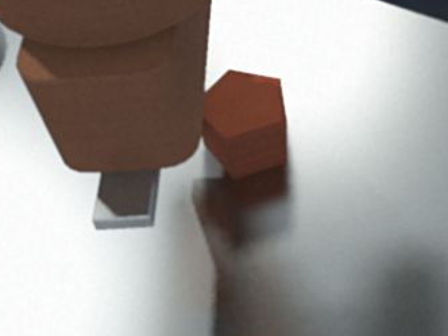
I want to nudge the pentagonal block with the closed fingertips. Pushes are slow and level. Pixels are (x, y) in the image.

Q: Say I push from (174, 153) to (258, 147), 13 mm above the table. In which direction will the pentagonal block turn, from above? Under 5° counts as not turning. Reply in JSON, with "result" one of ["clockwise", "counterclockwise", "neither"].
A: {"result": "counterclockwise"}
